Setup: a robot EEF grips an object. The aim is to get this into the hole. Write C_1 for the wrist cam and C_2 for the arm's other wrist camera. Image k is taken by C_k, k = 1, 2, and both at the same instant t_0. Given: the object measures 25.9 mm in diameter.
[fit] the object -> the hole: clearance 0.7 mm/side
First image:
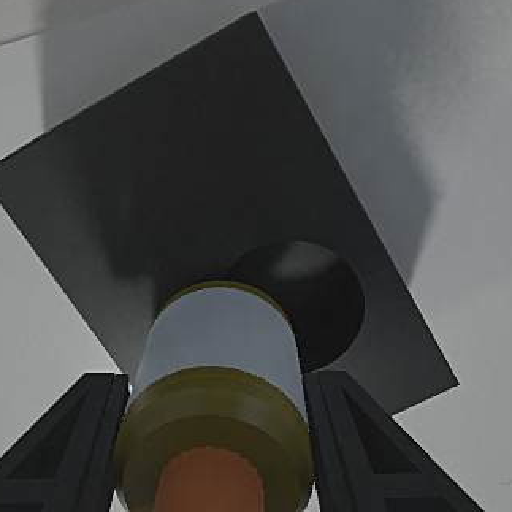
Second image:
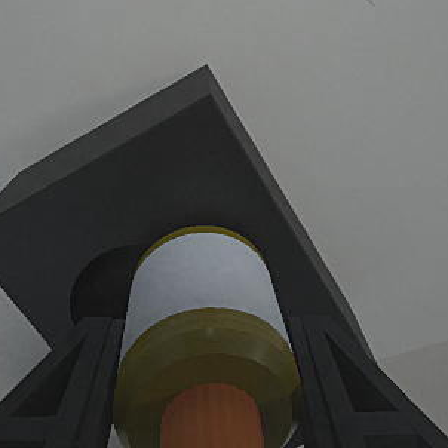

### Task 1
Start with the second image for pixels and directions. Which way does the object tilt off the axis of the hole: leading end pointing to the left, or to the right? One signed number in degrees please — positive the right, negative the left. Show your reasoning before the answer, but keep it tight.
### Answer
Leading end at (200, 281)
30 mm back along its center line: (210, 428)
If it were straight, that would be at (202, 428)
The difference has a component of 8.0 px to the right
At about 7.69 px/mm, that's 8.0 / 7.69 = 1.0 mm
Its tail end leans asin(1.0 / 30) = 2° that way, so its leading end points to the left
=> -2
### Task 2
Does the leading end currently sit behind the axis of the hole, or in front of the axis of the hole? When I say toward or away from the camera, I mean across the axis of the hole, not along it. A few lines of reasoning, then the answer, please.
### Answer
The second image: leading end at (200, 281), hole at (140, 306)
The first image: leading end at (222, 339), hole at (289, 310)
Let g be the gap along the axis, d the offset away from the second image's camera, and s the offset to the right in the second image
s ≈ 11.3 mm
In the second image it looks -5.7 mm out along the axis: 0.63 g + 0.78 d - 0.07 s = -5.7
In the first image it looks 2.9 mm out along the axis: 0.55 g - 0.8 d - 0.24 s = 2.9
Solving: g = 0.5 mm, d = -6.7 mm
=> In front
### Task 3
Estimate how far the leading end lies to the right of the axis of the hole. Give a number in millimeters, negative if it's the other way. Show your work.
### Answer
Leading end at (200, 281), hole at (140, 306)
Gap along the axis ≈ 0.5 mm
Pushed straight in, it lands at (200, 279)
Its miss has a component of 58.2 px to the right
Scale that way ≈ 5.15 px/mm
Offset = 58.2 / 5.15 = 11.3 mm
=> +11.3
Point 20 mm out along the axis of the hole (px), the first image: (305, 393)
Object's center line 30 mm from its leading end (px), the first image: (210, 496)
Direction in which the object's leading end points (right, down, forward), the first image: [0.03, -0.22, 0.97]
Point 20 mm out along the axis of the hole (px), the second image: (124, 396)
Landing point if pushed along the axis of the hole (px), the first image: (222, 337)
